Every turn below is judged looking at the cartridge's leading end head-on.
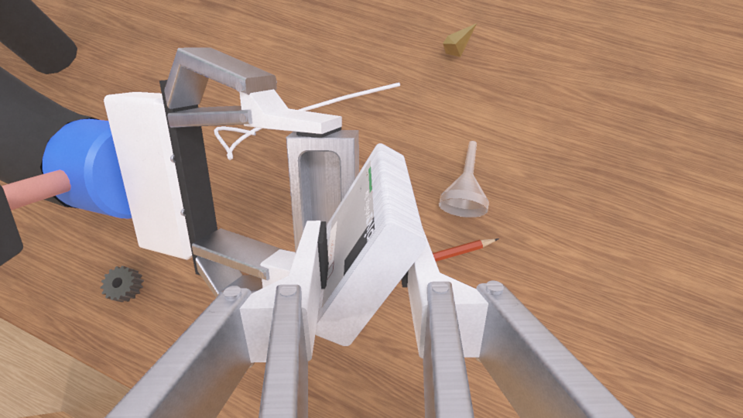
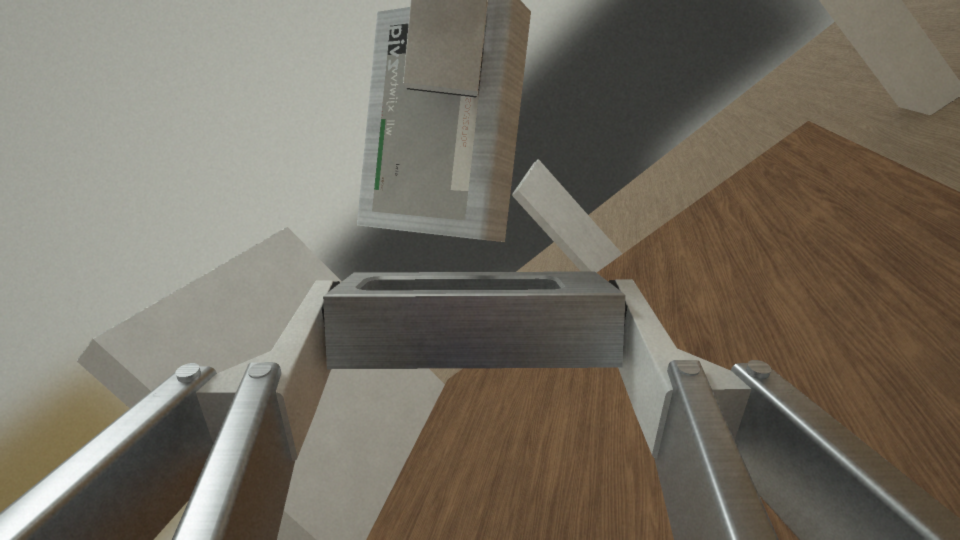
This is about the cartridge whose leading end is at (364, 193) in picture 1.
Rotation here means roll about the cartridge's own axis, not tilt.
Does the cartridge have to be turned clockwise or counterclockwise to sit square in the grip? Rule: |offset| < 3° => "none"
clockwise
